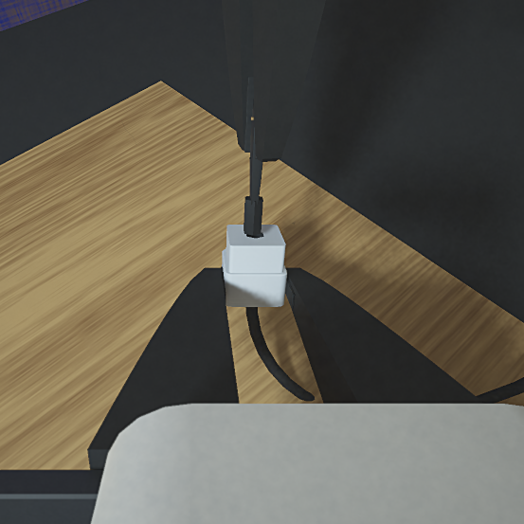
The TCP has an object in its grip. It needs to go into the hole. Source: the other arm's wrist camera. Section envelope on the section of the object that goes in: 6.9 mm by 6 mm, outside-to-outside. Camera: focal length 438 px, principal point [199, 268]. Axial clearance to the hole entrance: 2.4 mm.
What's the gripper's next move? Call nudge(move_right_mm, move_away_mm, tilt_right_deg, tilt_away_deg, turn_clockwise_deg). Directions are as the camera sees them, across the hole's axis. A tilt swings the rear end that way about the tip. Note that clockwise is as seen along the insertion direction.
nudge(1.0, 3.7, 0, 0, -1)
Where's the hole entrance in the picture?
[254, 234]
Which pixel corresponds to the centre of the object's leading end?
[252, 232]
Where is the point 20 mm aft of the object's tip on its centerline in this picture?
[255, 176]
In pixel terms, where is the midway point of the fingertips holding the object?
[257, 155]
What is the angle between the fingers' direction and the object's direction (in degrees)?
0°
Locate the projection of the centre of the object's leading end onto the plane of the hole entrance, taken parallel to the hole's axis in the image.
[251, 238]
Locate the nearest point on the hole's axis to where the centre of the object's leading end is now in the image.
[255, 228]
